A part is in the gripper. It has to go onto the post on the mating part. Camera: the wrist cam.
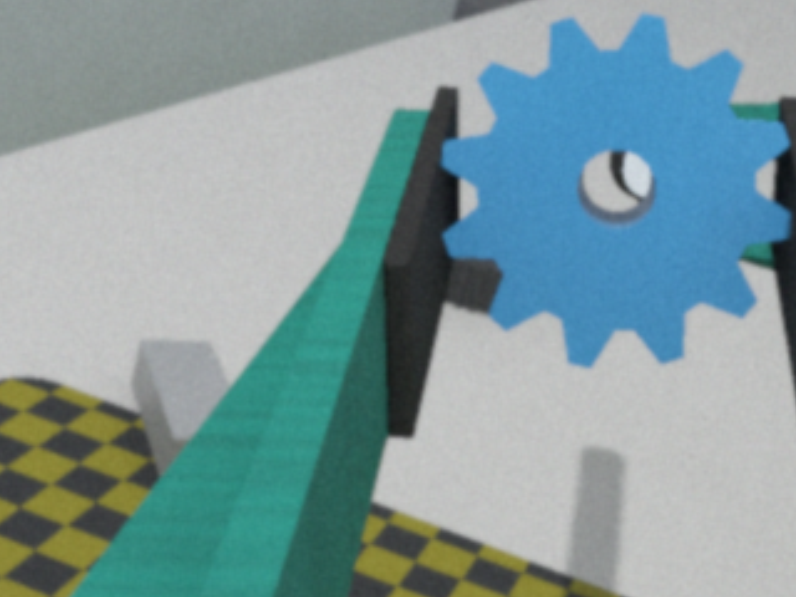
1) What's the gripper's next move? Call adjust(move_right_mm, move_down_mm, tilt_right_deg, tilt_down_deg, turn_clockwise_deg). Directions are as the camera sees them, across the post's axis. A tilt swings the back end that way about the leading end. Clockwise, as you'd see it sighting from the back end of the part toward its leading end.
adjust(3.7, 0.2, 0, 0, 0)
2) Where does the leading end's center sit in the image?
(616, 177)
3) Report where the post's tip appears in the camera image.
(650, 170)
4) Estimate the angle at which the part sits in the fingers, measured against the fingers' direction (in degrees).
23.2
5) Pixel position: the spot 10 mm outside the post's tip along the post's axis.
(651, 174)
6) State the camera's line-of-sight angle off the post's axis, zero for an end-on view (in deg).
2.5
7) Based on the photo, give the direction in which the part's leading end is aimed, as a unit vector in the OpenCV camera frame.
[0.00, 0.05, 1.00]
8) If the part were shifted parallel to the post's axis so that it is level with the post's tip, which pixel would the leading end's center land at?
(618, 169)
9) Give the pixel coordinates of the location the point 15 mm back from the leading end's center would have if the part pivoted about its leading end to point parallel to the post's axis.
(615, 185)
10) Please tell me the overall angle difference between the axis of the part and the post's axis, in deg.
0.4
